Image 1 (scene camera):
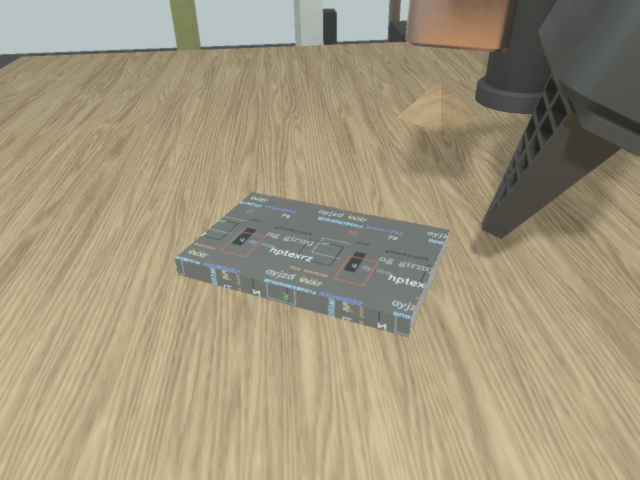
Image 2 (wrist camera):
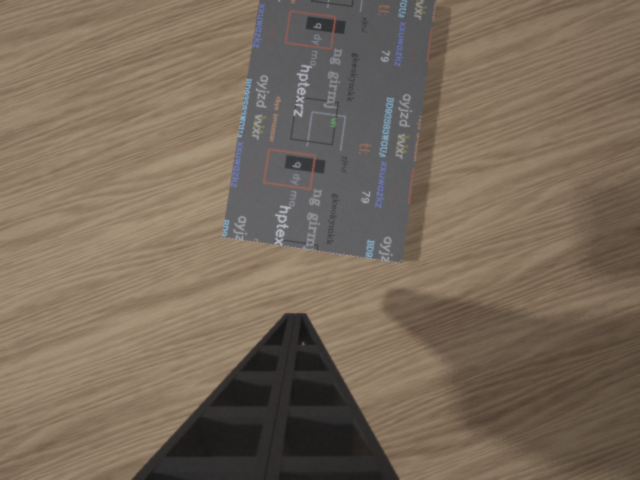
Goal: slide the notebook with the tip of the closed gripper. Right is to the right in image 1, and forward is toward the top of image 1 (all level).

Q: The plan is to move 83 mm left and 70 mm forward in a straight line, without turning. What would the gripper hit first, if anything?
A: Nothing
